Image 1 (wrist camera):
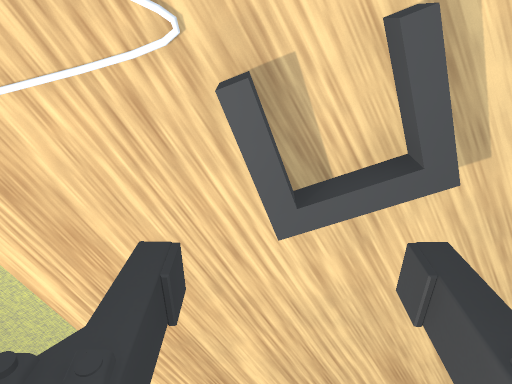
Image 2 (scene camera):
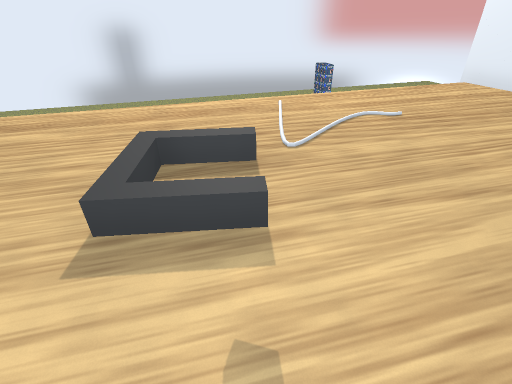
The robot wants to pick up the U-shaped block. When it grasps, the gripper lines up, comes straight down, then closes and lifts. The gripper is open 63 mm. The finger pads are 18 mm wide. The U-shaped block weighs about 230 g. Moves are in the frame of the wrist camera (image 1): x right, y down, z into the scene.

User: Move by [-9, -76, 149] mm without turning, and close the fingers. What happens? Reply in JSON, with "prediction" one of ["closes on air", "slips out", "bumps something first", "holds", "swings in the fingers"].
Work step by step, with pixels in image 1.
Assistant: Open fingertips: [214, 116] and [301, 116]
Their height above the table: 17 mm
Way in: clear.
The fingers overlap it by 15 mm from their tips.
Width at the pads: 29 mm
Once gripped, the pads press on it head-on.
Weight: about 230 g
Center of mass: [345, 151], 79 mm horizontally from the middle of where it's gripped
The pads can hold that.
Answer: {"prediction": "holds"}

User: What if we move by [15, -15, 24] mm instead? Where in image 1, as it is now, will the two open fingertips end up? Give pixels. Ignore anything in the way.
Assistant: [239, 210] and [413, 211]

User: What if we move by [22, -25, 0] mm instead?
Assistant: [257, 180] and [475, 181]
